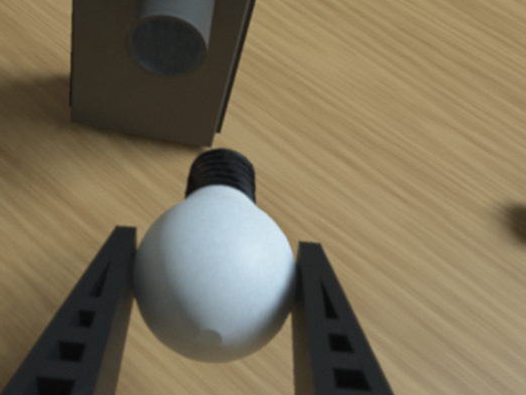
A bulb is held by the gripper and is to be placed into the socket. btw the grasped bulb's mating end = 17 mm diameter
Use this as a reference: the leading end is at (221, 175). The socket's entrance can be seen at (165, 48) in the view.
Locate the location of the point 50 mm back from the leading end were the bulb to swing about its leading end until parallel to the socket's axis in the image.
(201, 369)

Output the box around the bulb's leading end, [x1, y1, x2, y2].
[191, 148, 253, 200]

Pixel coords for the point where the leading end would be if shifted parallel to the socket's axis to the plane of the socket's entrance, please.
(227, 117)

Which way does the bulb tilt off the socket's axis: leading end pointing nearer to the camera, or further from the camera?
further

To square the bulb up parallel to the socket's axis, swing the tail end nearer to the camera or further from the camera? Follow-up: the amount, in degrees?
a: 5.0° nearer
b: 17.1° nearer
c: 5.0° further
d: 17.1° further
d

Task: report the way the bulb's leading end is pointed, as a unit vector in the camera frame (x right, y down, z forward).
[0.10, -0.50, 0.86]

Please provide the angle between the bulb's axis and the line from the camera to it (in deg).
33.9°

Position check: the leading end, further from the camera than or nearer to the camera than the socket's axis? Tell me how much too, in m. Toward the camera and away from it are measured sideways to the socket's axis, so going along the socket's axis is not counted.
further, 0.021 m

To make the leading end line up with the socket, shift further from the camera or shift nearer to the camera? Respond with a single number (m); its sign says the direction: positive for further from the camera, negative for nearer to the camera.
-0.021

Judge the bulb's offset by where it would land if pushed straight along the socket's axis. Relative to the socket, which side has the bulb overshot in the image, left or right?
Right

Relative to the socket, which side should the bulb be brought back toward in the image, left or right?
Left

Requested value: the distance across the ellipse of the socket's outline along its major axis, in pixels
73 px

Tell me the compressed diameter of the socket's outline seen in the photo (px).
55 px
